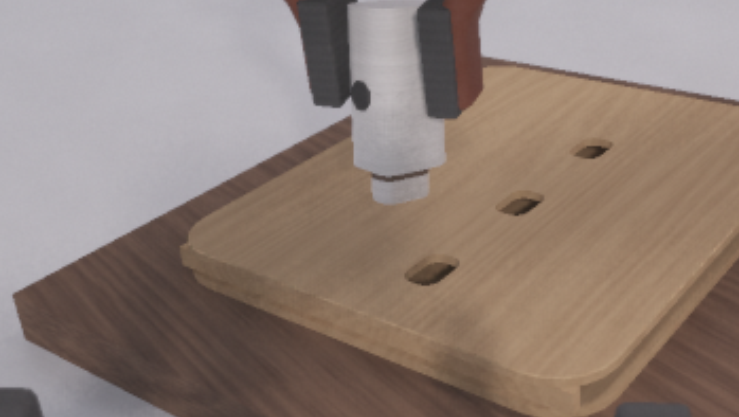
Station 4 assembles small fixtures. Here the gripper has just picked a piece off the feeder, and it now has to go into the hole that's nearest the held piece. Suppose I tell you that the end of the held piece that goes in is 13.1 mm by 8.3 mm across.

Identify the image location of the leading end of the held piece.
[400, 197]
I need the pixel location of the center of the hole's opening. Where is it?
[432, 269]
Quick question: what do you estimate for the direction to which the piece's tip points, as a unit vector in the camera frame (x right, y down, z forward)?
[0.02, 0.97, 0.26]
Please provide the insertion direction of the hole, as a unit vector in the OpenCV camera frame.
[0.07, 0.90, 0.44]
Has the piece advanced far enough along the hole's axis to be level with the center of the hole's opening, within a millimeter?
no
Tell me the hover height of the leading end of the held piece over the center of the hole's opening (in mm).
24
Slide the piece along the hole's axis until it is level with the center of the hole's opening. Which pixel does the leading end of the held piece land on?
[408, 285]
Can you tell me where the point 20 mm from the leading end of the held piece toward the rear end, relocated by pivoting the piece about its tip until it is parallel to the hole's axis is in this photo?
[393, 117]
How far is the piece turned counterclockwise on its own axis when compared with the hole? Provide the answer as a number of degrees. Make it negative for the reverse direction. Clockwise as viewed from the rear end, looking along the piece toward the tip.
-15
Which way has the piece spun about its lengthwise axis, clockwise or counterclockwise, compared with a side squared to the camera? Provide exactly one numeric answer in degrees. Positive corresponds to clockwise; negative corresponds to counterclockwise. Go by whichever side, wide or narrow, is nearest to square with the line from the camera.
-36
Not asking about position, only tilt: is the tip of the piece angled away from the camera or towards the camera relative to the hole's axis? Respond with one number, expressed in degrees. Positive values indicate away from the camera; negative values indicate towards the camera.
-11
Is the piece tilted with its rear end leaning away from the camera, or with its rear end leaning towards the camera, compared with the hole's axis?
away
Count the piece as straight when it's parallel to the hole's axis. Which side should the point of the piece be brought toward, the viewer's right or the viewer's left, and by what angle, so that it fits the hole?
The viewer's right, 3°
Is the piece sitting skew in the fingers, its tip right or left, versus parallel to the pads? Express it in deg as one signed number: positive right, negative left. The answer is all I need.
2
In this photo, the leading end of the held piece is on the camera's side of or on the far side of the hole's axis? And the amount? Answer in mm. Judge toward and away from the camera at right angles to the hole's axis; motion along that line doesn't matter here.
7 mm to the camera's side
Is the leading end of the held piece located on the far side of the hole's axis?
no
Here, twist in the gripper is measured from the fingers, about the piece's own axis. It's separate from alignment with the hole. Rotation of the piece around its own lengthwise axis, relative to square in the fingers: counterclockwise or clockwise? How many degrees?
31° clockwise
